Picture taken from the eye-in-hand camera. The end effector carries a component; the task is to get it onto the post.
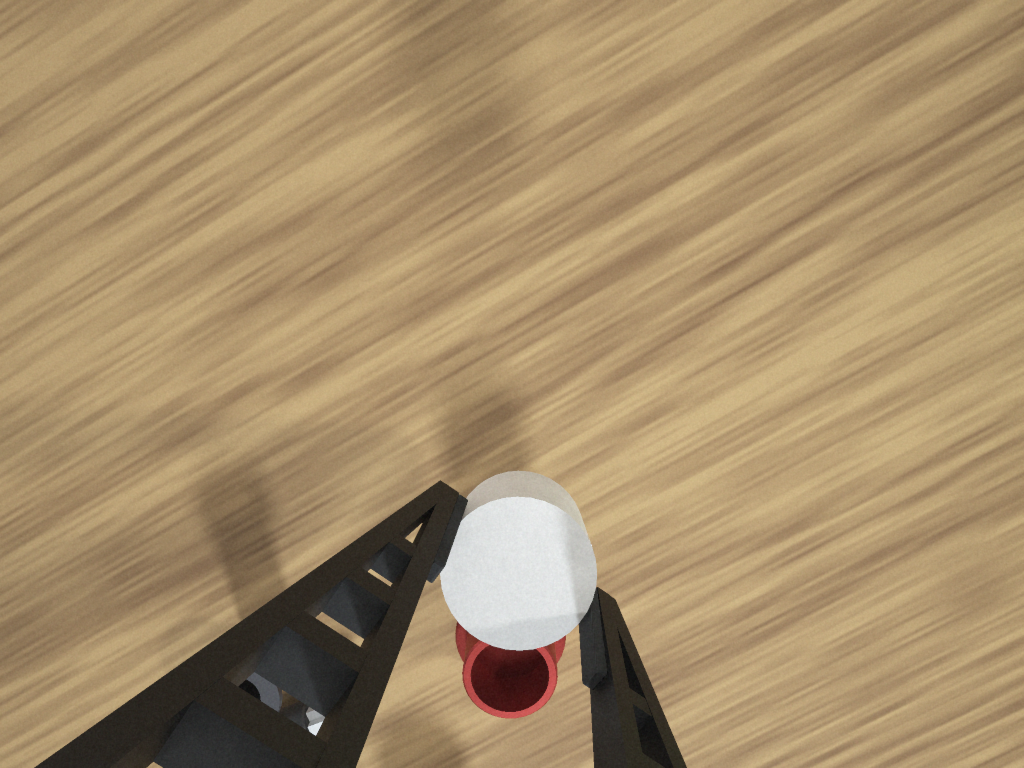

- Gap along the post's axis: 1.67 cm
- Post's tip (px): [509, 676]
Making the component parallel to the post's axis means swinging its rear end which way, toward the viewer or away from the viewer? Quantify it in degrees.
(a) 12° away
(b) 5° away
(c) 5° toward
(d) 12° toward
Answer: b
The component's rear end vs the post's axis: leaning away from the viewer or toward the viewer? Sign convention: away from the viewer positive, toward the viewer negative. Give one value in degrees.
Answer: -5
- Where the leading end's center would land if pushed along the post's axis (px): [518, 509]
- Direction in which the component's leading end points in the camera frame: [0.02, -0.06, 1.00]
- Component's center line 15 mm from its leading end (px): [518, 557]
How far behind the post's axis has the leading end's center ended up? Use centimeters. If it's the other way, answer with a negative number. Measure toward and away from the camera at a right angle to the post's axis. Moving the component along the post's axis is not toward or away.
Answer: -4.71
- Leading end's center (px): [519, 534]
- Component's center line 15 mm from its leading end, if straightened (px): [519, 562]
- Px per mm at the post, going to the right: 3.7
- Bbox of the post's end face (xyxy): [464, 633, 555, 717]
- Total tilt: 5°
